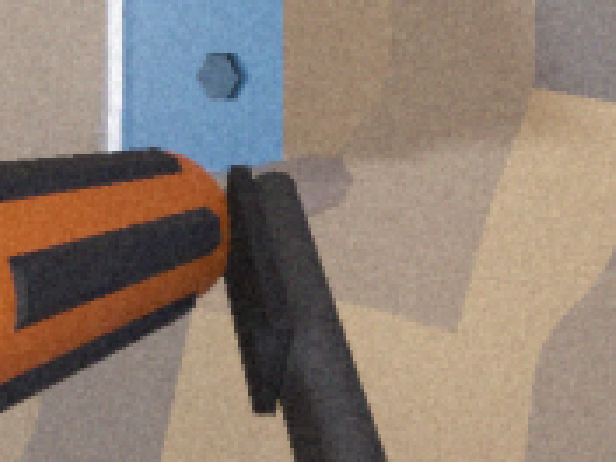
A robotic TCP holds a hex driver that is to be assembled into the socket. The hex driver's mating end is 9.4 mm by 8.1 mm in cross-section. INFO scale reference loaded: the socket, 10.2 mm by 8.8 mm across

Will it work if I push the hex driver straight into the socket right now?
No. Tilt the hex driver's tail end 27° right, pivoting on its tip. Shift the hex driver 15.3 mm left and 18.1 mm up in the image. Then slide it straight in.
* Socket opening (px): (223, 75)
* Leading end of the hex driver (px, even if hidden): (328, 179)
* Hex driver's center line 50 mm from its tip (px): (251, 201)

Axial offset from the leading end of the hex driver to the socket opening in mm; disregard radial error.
Hard to tell from nearly end-on: about 5 to 27 mm. A side view would help.
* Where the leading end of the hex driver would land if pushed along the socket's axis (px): (308, 175)
